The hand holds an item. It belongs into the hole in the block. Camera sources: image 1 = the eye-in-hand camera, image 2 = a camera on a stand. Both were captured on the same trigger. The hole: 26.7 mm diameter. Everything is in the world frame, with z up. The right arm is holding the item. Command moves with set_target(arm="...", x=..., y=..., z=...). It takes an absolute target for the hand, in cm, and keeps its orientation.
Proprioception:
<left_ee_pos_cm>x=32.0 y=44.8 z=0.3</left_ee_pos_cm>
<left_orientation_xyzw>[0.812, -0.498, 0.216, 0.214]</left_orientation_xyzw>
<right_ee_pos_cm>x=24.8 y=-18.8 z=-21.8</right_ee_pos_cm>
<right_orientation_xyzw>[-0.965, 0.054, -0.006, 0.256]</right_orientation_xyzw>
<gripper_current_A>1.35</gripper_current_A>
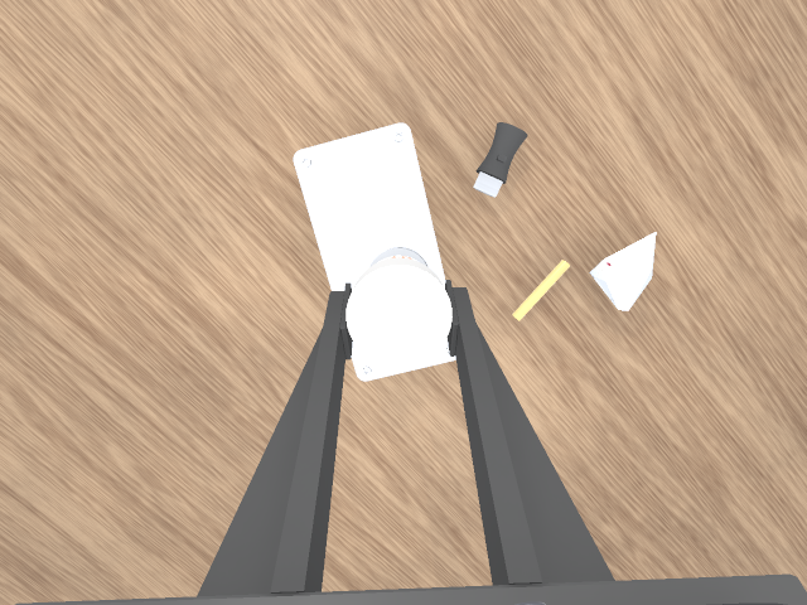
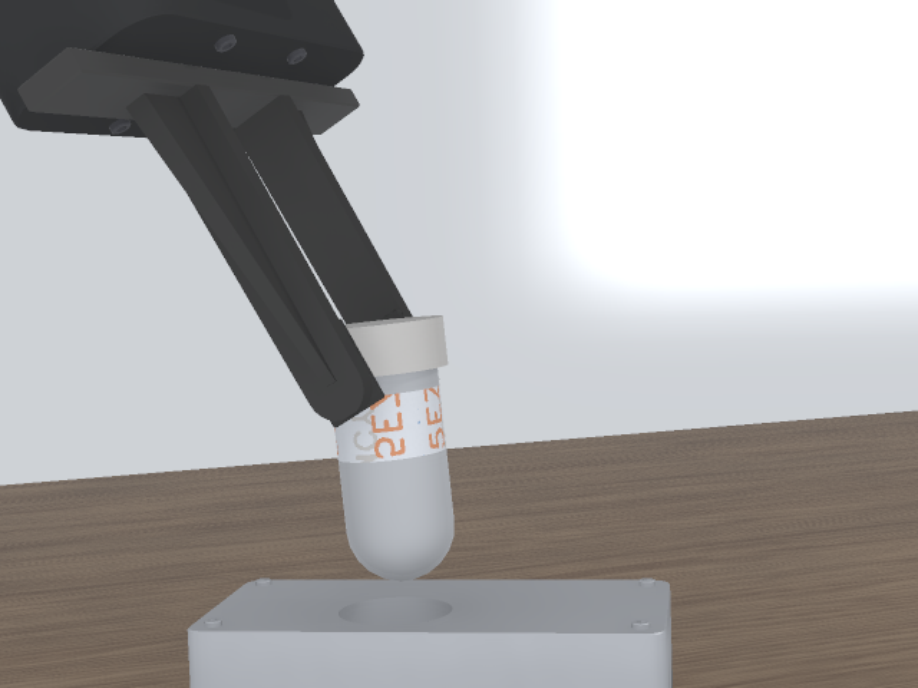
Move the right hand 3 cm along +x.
set_target(arm="right", x=27.8, y=-18.8, z=-21.8)
